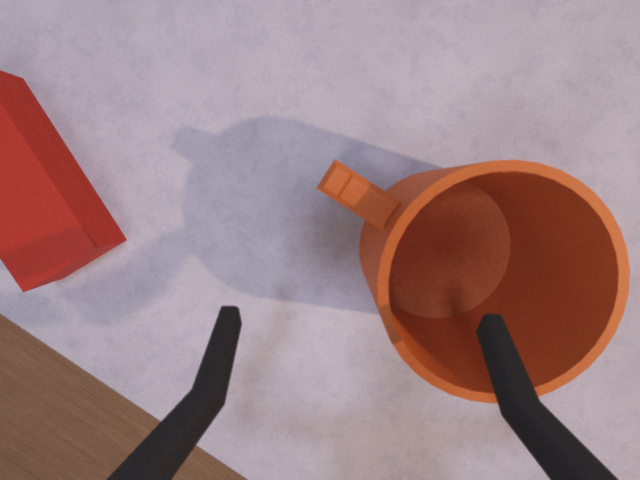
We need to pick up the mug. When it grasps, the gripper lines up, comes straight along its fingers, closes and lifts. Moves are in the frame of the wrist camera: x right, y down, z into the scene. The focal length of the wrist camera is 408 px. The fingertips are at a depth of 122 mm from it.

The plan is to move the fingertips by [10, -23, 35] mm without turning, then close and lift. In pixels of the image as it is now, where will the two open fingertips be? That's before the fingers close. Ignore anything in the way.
[284, 240] and [469, 245]

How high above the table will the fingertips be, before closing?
56 mm

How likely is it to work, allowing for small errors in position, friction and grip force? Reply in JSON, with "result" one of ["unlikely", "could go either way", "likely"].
{"result": "likely"}

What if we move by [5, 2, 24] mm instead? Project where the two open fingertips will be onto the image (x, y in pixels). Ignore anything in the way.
[269, 307] and [468, 314]

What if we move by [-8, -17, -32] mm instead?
[176, 267] and [498, 277]

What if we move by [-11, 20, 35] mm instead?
[230, 351] and [415, 357]

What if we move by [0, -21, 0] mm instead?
[240, 246] and [479, 252]
